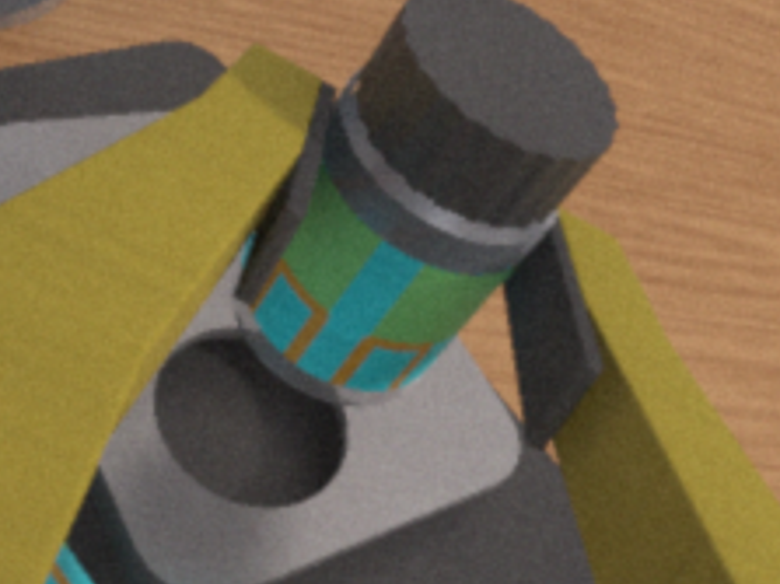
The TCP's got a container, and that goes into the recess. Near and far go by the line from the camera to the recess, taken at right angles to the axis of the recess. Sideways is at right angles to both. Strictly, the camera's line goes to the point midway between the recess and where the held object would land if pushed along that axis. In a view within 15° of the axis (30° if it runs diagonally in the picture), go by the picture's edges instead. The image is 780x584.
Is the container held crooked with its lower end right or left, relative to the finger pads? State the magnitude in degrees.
0°
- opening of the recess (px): (254, 412)
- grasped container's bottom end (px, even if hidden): (326, 318)
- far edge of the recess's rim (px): (297, 348)
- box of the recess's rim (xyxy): [153, 327, 348, 508]
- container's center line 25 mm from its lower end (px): (409, 205)
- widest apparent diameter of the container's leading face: 187 px
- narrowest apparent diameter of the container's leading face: 136 px
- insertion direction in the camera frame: [-0.45, 0.70, 0.56]
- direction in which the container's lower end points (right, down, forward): [-0.47, 0.67, 0.57]
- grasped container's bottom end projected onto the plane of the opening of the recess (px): (259, 418)
